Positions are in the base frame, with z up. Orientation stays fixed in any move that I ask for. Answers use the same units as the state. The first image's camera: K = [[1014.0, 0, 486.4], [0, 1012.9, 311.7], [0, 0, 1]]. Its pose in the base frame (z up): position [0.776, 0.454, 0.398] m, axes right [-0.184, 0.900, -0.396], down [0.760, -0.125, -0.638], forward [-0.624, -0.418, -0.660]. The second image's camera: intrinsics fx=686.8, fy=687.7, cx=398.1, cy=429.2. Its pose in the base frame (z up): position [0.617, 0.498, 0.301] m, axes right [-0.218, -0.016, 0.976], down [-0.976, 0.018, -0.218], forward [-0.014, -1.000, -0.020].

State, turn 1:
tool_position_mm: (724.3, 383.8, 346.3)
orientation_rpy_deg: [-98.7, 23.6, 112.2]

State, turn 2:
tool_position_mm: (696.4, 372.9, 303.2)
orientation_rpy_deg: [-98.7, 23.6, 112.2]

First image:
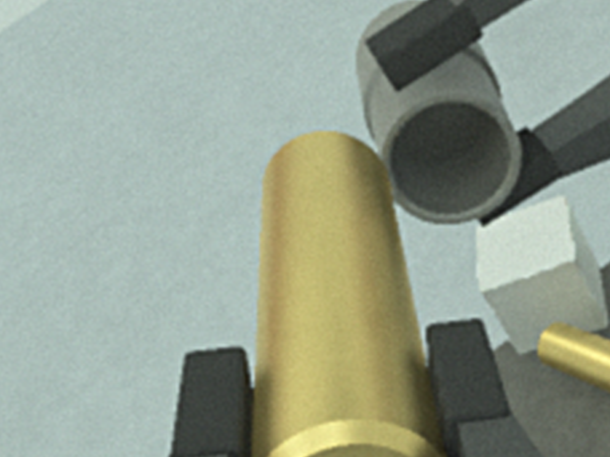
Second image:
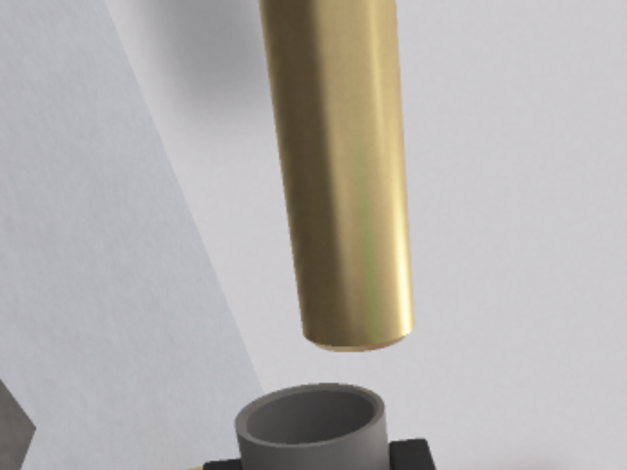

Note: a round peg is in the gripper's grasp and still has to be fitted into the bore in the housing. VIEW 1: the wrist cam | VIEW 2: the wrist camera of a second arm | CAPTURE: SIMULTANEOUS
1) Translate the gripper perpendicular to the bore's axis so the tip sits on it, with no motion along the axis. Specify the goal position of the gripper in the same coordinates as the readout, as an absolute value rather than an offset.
(687.6, 394.8, 292.3)
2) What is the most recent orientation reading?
[-98.7, 23.6, 112.2]
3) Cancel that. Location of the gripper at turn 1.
(724.3, 383.8, 346.3)
